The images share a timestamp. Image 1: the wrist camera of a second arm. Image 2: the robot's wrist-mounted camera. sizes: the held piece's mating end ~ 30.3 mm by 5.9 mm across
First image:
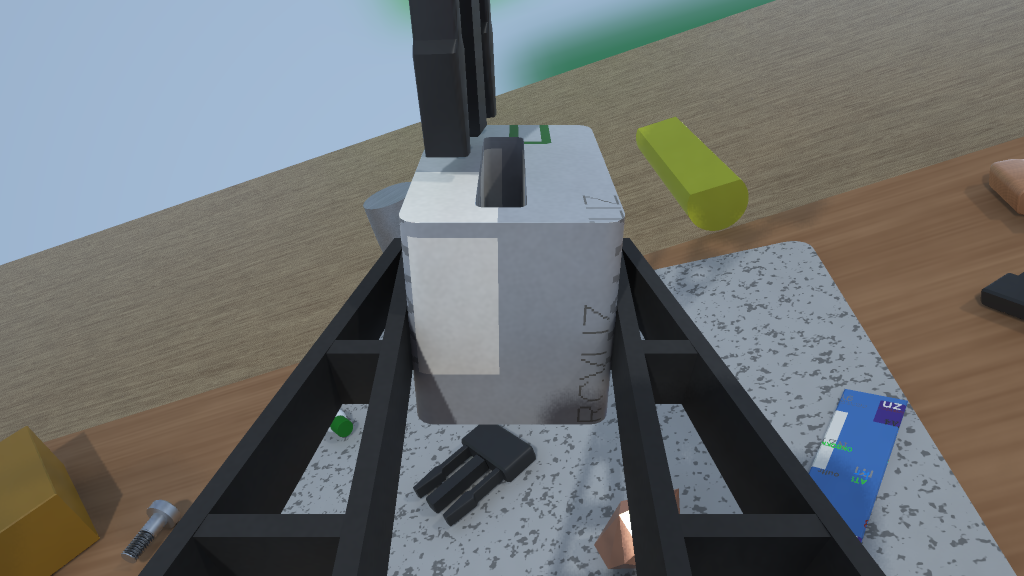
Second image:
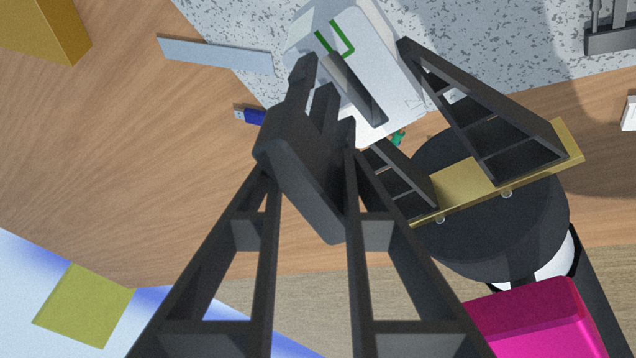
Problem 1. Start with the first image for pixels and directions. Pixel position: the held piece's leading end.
[465, 133]

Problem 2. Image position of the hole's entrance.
[502, 167]

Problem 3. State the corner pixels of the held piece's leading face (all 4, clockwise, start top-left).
[463, 114], [497, 113], [467, 157], [424, 157]

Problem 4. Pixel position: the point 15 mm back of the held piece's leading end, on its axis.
[456, 28]

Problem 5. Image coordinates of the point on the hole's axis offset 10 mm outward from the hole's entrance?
[502, 97]

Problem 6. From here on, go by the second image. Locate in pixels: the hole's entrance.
[356, 92]

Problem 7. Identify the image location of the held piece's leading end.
[328, 91]

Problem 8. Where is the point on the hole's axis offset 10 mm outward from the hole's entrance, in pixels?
[356, 110]

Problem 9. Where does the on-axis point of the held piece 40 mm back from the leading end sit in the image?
[311, 181]

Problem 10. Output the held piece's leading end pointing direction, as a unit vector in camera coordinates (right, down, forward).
[0.12, -0.68, 0.72]

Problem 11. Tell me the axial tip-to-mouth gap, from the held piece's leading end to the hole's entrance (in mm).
3.2 mm

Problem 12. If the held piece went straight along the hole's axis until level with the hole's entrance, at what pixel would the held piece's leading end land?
[328, 86]

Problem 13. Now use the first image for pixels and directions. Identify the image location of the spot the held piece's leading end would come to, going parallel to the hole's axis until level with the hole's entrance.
[465, 153]

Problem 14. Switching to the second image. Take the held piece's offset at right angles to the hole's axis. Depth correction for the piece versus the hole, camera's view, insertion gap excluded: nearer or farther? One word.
farther

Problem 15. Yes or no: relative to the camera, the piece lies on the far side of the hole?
No

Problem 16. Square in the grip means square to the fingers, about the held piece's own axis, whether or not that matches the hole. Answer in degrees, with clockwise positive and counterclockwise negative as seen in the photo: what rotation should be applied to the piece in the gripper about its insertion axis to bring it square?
+31°

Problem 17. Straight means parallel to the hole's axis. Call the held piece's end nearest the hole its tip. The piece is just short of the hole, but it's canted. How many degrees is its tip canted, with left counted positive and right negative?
-4°

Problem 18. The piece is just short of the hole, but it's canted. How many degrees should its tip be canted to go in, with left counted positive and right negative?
+4°

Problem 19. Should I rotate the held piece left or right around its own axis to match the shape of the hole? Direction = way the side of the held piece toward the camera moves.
left

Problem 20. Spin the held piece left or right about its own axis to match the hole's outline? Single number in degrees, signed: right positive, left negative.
-7

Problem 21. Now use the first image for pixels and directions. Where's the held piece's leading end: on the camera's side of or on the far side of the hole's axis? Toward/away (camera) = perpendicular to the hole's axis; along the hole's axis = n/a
far side

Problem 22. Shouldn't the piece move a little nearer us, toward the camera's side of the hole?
Yes

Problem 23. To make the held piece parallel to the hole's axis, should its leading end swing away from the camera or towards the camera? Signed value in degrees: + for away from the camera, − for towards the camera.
3
